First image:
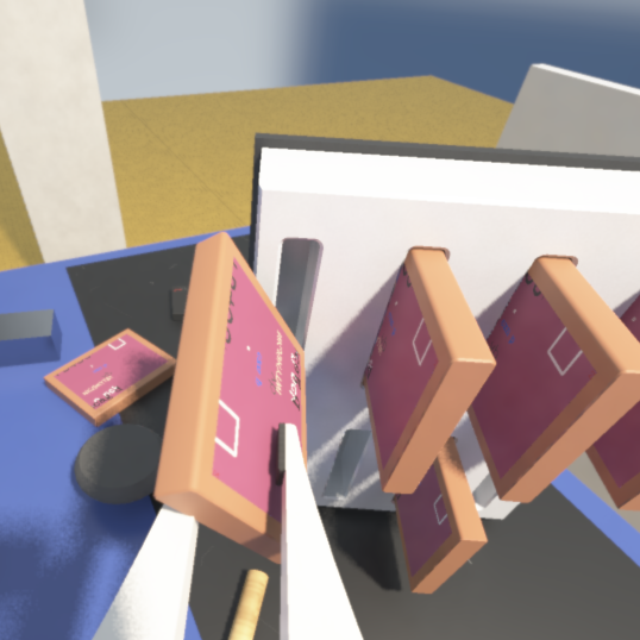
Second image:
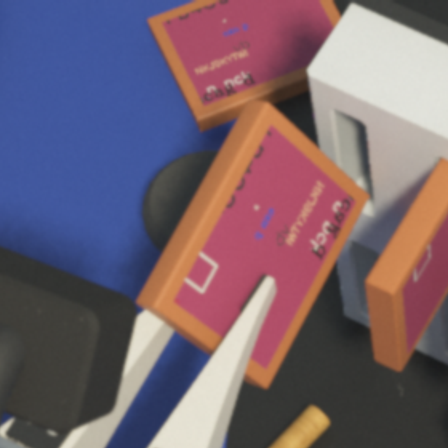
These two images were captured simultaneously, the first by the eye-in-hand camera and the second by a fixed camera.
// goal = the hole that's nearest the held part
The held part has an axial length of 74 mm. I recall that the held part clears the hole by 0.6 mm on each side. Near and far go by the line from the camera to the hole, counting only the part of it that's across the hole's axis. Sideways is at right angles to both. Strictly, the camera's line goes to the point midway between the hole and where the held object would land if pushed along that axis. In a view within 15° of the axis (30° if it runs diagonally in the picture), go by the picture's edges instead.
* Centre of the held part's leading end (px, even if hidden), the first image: (257, 306)
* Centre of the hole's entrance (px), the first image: (290, 322)
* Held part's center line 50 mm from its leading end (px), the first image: (249, 443)
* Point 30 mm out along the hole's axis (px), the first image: (290, 382)
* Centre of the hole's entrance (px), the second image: (353, 165)
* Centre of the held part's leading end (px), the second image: (311, 148)
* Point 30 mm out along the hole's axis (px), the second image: (309, 235)
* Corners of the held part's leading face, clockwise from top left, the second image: (248, 98), (268, 102), (370, 195), (351, 192)
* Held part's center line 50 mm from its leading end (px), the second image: (239, 280)
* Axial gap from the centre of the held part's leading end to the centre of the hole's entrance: 5.9 mm
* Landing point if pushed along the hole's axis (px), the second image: (320, 135)
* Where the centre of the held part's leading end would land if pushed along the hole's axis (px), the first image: (258, 295)
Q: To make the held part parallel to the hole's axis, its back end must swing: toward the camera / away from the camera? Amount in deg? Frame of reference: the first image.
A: Toward, 10.0°
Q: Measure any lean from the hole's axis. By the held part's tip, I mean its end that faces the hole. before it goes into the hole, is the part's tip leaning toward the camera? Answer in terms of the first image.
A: yes
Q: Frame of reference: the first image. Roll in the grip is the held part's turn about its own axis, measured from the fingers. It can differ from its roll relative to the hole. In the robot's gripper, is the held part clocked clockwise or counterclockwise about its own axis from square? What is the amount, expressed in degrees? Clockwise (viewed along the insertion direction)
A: Counterclockwise, 31.0°
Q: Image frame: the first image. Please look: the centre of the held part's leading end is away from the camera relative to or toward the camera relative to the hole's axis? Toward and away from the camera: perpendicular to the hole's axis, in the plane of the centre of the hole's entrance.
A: Toward
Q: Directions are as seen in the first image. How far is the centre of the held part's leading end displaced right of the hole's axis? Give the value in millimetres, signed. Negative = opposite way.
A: -11.0
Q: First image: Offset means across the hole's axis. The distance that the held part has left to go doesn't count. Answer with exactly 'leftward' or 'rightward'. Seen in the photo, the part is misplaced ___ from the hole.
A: leftward
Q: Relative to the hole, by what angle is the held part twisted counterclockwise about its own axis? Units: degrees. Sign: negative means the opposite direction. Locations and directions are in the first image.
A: 31.0
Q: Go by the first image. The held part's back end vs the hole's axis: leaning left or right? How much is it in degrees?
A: 0.0°
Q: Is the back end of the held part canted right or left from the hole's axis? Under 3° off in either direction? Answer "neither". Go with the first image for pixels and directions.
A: neither
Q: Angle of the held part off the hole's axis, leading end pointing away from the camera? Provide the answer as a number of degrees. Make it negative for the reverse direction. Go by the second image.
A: -9.1
